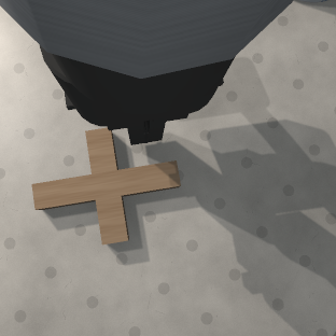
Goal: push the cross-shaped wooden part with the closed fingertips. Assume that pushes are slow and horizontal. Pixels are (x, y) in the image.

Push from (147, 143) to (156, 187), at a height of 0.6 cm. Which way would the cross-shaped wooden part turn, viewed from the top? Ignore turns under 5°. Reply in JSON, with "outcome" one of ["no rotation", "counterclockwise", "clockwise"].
{"outcome": "clockwise"}
